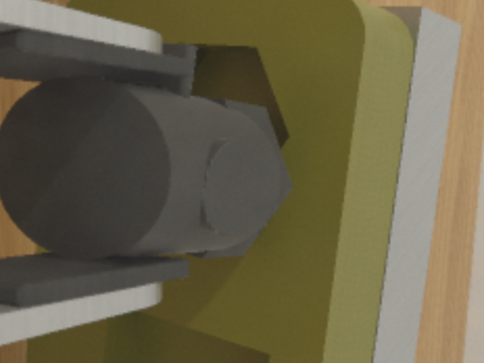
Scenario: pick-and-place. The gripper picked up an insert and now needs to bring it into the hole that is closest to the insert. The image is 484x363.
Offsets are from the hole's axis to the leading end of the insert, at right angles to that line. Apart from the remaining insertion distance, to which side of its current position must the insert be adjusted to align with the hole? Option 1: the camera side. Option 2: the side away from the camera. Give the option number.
2
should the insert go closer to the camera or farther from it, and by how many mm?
farther from the camera, 4.2 mm
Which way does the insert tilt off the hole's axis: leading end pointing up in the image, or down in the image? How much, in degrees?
Down, 2 degrees
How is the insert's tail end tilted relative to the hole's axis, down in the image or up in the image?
Up
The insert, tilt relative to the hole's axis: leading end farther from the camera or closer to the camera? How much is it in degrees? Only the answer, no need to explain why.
Closer, 1 degree
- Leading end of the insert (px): (223, 175)
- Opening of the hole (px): (206, 125)
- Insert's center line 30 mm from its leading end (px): (82, 166)
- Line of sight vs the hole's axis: 34 degrees
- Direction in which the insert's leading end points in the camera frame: [0.63, 0.04, 0.77]
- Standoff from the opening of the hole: 1.2 mm
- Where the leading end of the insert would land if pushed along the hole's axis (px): (228, 175)
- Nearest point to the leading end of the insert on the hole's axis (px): (202, 125)
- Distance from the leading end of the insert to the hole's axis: 8.5 mm
